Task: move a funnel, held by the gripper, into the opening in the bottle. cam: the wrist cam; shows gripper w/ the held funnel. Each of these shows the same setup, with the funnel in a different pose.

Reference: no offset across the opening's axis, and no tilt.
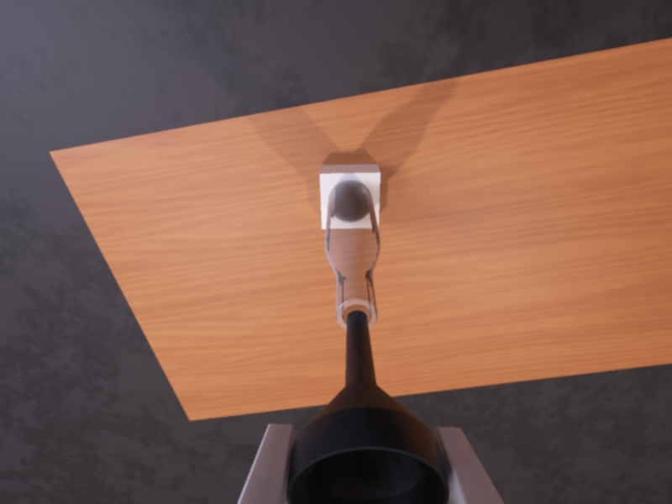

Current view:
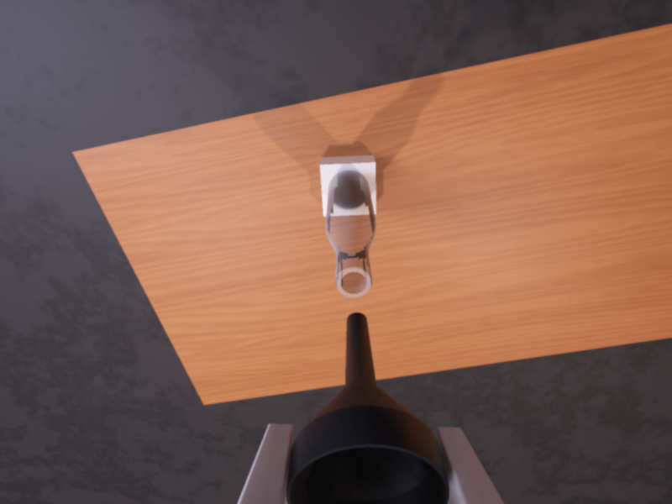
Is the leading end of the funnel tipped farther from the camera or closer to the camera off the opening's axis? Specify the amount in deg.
farther, 1°
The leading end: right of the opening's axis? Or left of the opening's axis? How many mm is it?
right, 0.3 mm
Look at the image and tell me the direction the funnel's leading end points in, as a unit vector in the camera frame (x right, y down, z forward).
[0.00, -0.48, 0.88]
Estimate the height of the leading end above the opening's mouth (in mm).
24.9 mm

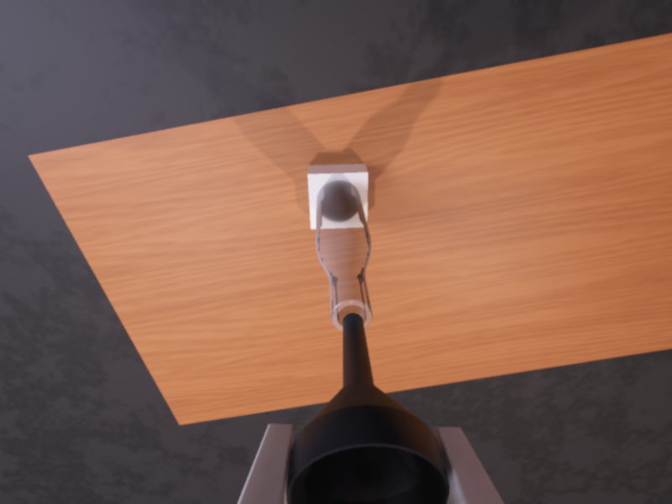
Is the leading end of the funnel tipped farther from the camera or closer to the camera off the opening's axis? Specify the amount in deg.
farther, 2°
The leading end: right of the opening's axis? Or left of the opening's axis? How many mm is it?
right, 0.2 mm
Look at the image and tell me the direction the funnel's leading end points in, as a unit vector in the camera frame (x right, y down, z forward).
[-0.02, -0.47, 0.88]
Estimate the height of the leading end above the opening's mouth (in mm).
2.2 mm

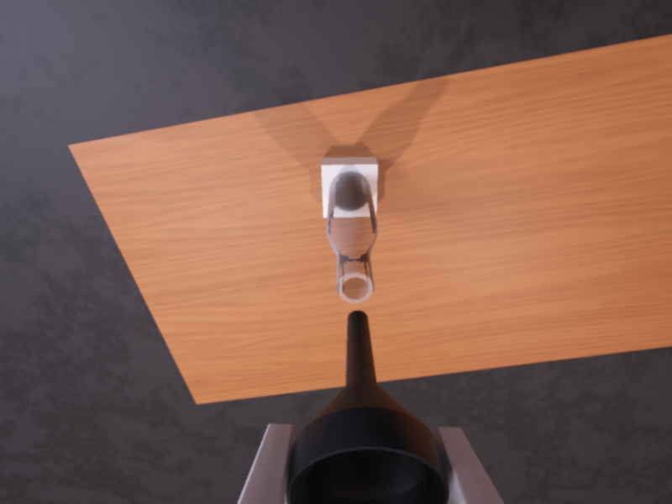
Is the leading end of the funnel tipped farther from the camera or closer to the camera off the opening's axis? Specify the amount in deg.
0°
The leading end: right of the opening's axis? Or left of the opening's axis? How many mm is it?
right, 0.1 mm
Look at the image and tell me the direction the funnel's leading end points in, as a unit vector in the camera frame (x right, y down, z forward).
[0.01, -0.49, 0.87]
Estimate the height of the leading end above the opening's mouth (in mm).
20.9 mm

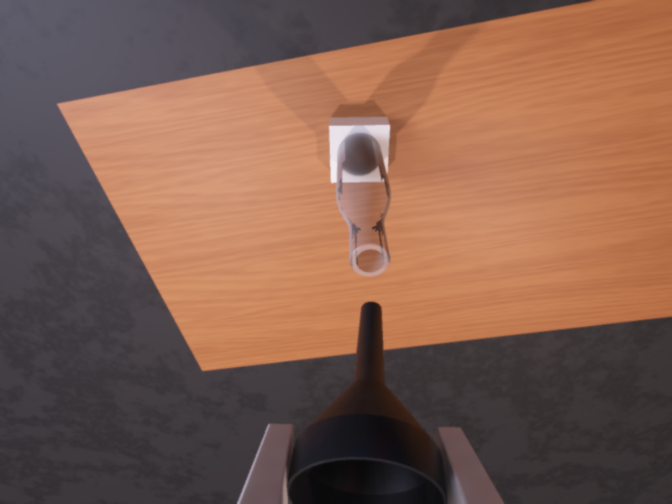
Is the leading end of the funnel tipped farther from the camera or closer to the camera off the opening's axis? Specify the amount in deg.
farther, 1°
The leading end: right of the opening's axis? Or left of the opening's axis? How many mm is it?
left, 1.3 mm
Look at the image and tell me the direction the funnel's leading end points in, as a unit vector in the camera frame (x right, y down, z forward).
[0.09, -0.57, 0.82]
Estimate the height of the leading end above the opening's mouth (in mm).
18.3 mm

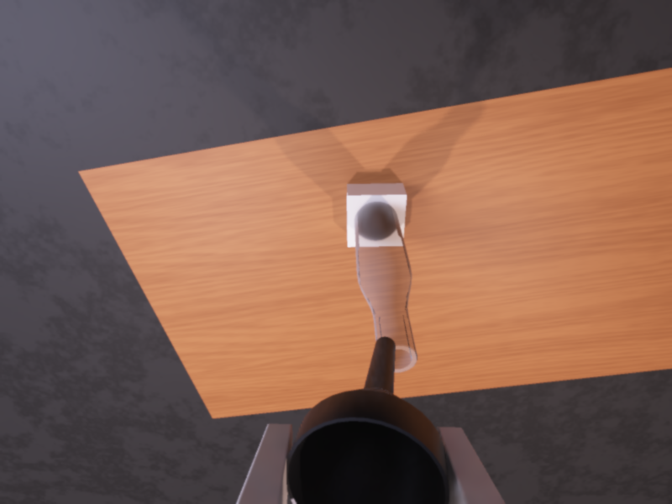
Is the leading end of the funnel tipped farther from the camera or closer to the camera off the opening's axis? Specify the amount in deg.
farther, 18°
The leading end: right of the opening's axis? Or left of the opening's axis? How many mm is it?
left, 3.9 mm
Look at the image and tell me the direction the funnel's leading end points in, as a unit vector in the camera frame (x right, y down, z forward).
[0.18, -0.28, 0.94]
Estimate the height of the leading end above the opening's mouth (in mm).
1.4 mm

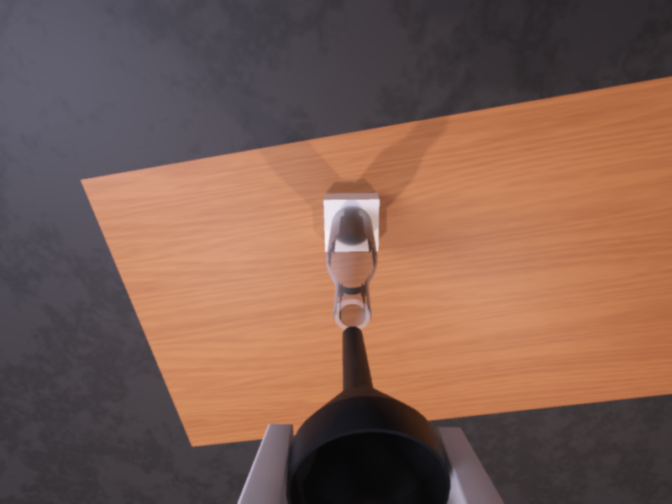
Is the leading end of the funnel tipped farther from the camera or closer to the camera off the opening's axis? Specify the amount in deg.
farther, 2°
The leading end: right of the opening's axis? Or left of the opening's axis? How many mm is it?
0.0 mm
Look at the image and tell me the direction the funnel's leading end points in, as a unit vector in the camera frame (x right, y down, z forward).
[-0.03, -0.36, 0.93]
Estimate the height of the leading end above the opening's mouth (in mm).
13.9 mm

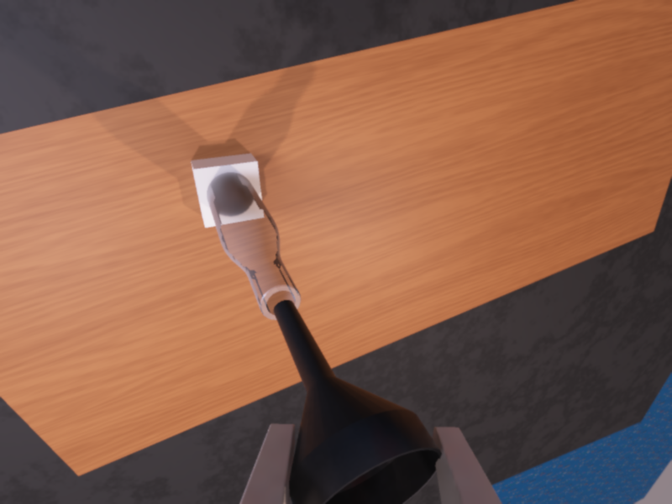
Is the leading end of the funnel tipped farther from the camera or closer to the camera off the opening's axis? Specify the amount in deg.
closer, 9°
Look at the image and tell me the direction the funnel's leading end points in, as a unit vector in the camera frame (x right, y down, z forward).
[-0.42, -0.59, 0.69]
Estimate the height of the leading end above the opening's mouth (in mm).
8.6 mm
